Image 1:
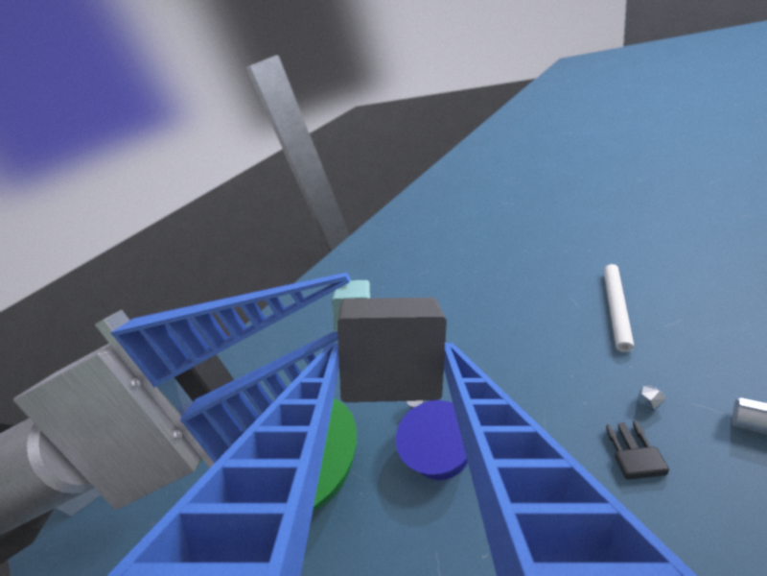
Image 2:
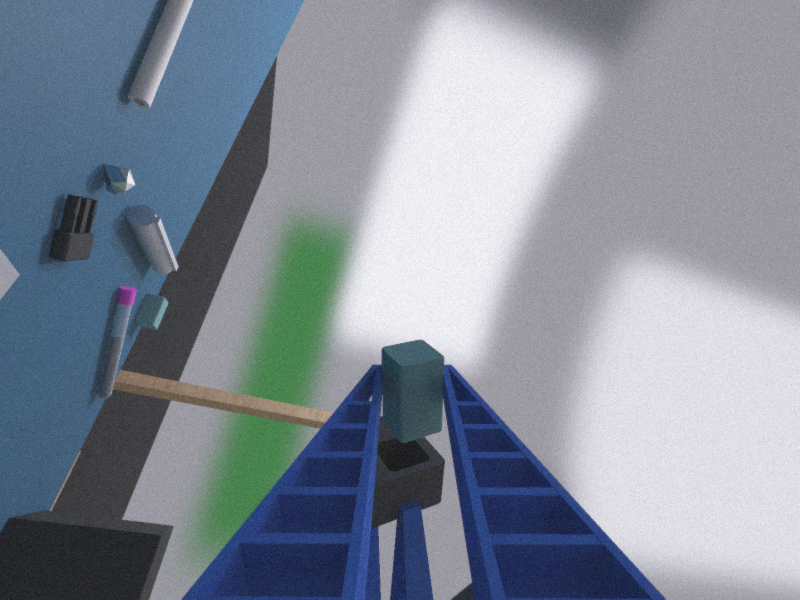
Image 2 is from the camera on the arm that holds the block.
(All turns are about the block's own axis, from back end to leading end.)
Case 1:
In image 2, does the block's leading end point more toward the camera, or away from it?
Away
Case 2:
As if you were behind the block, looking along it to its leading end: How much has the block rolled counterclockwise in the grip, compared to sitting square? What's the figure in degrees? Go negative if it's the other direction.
25.8
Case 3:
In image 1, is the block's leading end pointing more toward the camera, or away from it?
Toward
